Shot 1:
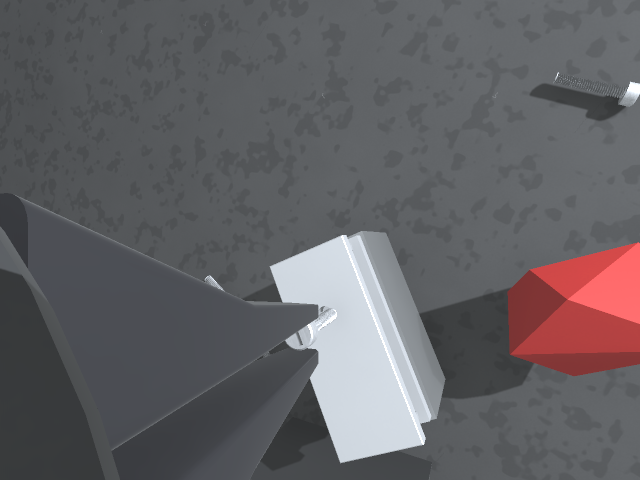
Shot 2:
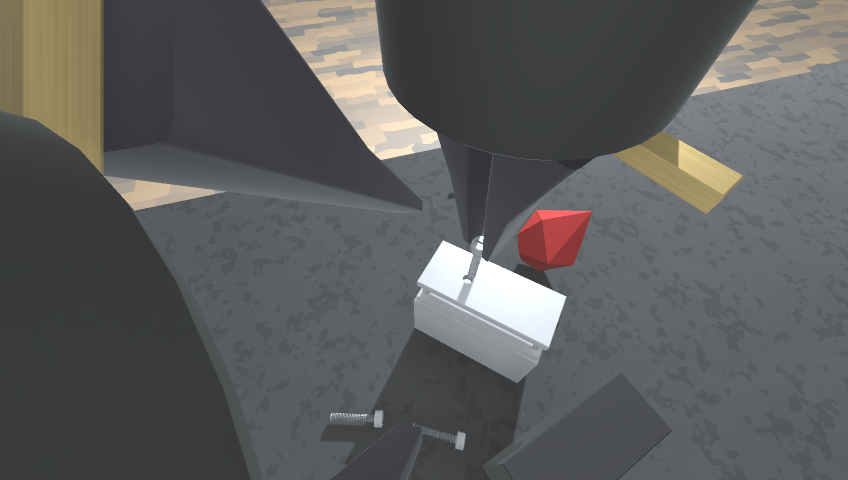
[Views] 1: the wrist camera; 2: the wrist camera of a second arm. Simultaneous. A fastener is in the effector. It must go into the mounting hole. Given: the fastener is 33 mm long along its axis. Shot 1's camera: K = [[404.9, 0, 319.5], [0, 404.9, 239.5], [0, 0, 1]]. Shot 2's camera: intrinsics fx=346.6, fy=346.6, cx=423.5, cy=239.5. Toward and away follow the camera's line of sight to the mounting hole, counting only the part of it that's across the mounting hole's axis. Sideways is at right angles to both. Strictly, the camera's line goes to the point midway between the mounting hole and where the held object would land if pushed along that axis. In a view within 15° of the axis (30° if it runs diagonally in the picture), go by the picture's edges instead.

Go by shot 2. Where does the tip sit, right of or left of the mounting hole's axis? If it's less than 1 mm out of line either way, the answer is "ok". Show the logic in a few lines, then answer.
Tip at (471, 275), mounting hole at (467, 279)
Gap along the axis ≈ 1.1 mm
Pushed straight in, it lands at (471, 276)
Its miss has a component of 2.7 px right
Scale that way ≈ 1.76 px/mm
Offset = 2.7 / 1.76 = 1.5 mm
Final answer: Right
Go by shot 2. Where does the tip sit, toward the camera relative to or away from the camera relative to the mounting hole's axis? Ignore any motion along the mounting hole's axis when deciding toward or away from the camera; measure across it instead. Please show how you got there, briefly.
Shot 2: tip at (471, 275), mounting hole at (467, 279)
Shot 1: tip at (331, 314), mounting hole at (325, 313)
Let g be the gap along the axis, d the offset away from shot 2's camera, and s the offset to the right in shot 2
s ≈ 1.5 mm
In shot 2 it looks 2.5 mm out along the axis: 0.48 g + 0.88 d - 0.01 s = 2.5
In shot 1 it looks -1.8 mm out along the axis: 0.39 g - 0.92 d - 0.1 s = -1.8
Solving: g = 1.1 mm, d = 2.3 mm
Final answer: Away
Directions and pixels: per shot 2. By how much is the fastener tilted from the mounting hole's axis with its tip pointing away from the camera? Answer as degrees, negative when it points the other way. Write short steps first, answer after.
If it were straight, the fastener would be seen about 29° from end-on
It's seen about 31° from end-on
Its rear end leans 31 - 29 = 2° away from the camera, so its tip points toward the camera
Final answer: -2
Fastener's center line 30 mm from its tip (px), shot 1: (300, 332)
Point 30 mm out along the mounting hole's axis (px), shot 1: (290, 330)
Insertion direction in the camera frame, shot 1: [0.36, 0.00, 0.93]
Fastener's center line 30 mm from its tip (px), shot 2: (480, 246)
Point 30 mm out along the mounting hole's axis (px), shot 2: (474, 251)
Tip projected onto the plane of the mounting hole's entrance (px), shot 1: (332, 314)
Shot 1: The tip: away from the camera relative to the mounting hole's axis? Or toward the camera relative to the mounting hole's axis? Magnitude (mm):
Toward, 2.4 mm
